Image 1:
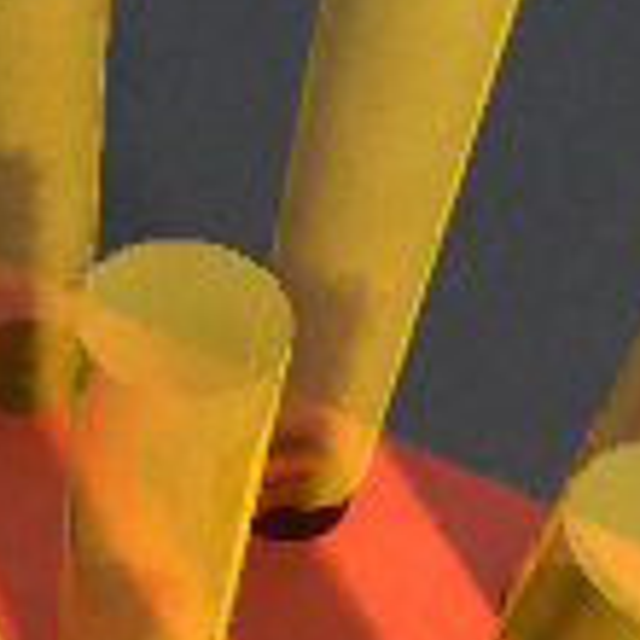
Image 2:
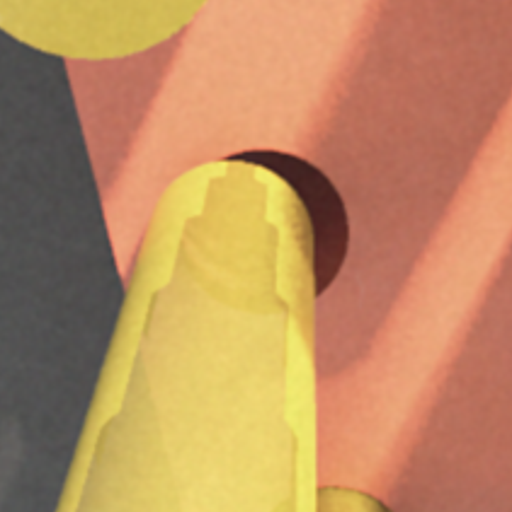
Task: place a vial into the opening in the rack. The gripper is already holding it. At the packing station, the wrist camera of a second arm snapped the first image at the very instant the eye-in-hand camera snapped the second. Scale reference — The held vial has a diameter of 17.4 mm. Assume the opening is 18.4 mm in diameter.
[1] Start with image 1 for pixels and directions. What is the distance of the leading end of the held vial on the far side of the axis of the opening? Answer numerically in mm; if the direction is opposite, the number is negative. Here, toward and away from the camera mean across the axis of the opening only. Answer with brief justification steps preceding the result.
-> Image 1: tip at (299, 460), opening at (281, 486)
Image 2: tip at (230, 240), opening at (263, 233)
Let g be the gap along the axis, d the offset away from image 1's camera, and s the offset to the right in image 1
s ≈ 1.4 mm
In image 1 it looks 3.8 mm out along the axis: 0.63 g + 0.77 d = 3.8
In image 2 it looks -3.3 mm across the axis (right is positive): -0.84 d - 0.54 s = -3.3
Solving: g = 2.3 mm, d = 3.0 mm
Final answer: 3.0

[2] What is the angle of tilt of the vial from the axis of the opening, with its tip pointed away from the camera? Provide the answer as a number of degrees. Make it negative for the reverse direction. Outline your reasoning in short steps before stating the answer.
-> Tip at (299, 460)
50 mm back along its center line: (376, 157)
If it were straight, that would be at (377, 155)
The difference has a component of 1.9 px toward the camera
At about 6.08 px/mm, that's 1.9 / 6.08 = 0.3 mm
Its tail end leans asin(0.3 / 50) = 0° that way
Final answer: 0
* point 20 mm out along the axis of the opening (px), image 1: (306, 384)
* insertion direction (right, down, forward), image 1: [-0.02, 0.61, 0.80]
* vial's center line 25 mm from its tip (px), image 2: (218, 323)
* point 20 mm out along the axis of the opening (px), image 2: (256, 296)
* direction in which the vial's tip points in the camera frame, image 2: [-0.01, -0.46, 0.89]
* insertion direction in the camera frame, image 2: [0.00, -0.47, 0.89]
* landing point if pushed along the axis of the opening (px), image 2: (232, 234)
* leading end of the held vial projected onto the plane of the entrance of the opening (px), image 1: (296, 471)
